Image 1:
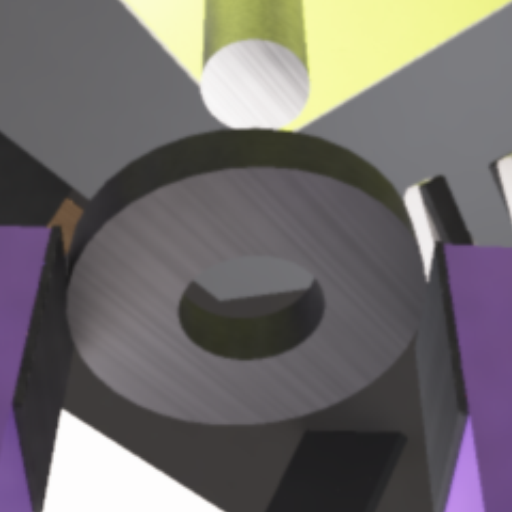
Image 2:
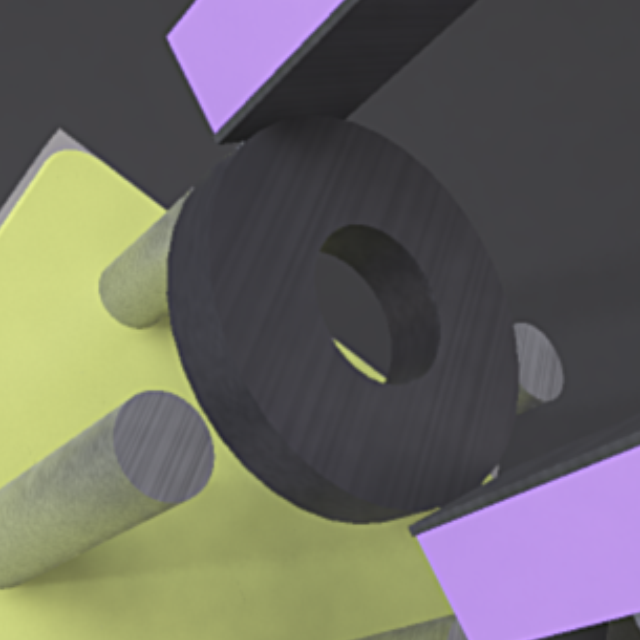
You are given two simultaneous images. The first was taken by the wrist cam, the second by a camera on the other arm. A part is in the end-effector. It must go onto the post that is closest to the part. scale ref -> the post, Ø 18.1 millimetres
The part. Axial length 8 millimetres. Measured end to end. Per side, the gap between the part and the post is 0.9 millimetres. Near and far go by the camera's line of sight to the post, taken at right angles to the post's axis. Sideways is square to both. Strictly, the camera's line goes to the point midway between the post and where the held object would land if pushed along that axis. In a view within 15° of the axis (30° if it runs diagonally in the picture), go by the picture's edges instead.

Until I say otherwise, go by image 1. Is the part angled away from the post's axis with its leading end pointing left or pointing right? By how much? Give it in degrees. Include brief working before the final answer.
Leading end at (247, 268)
10 mm back along its center line: (253, 318)
If it were straight, that would be at (248, 318)
The difference has a component of 5.4 px right
At about 7.51 px/mm, that's 5.4 / 7.51 = 0.7 mm
Its back end leans asin(0.7 / 10) = 4° that way, so its leading end points left
=> left, 4°

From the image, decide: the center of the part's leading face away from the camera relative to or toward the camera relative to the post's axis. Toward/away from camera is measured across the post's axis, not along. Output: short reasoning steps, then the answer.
Image 1: leading end at (247, 268), post at (256, 87)
Image 2: leading end at (332, 326), post at (165, 445)
Let g be the gap along the axis, d the offset away from image 1's camera, and s the offset to the right in image 1
s ≈ -1.9 mm
In image 1 it looks 24.8 mm out along the axis: 0.55 g + 0.84 d + 0.01 s = 24.8
In image 2 it looks 24.7 mm out along the axis: 0.59 g - 0.8 d - 0.08 s = 24.7
Solving: g = 43.3 mm, d = 1.2 mm
=> away

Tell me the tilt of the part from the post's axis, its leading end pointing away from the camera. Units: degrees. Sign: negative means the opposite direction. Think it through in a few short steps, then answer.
If it were straight, the part would be seen about 42° from end-on
It's seen about 43° from end-on
Its back end leans 43 - 42 = 1° away from the camera, so its leading end points toward the camera
=> -1

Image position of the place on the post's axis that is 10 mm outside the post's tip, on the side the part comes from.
(257, 122)

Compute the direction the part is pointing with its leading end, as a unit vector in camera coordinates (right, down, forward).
[-0.18, -0.71, 0.68]

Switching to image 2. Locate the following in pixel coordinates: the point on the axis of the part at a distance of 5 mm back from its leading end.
(360, 313)

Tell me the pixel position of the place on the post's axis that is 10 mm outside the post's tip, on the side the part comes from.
(200, 424)

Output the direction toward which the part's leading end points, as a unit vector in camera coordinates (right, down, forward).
[-0.60, 0.33, 0.73]

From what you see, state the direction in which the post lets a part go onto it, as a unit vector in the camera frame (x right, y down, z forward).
[-0.57, 0.39, 0.72]

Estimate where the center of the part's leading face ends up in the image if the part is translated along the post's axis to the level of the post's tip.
(153, 436)

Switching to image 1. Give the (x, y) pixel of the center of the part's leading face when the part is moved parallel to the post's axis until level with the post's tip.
(244, 93)
